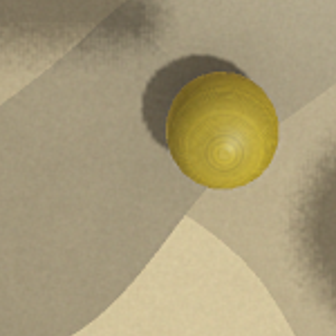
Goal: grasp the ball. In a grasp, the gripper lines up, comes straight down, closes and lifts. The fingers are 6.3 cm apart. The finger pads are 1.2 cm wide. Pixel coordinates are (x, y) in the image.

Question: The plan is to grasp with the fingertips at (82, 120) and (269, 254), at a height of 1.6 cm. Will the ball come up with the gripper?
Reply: No
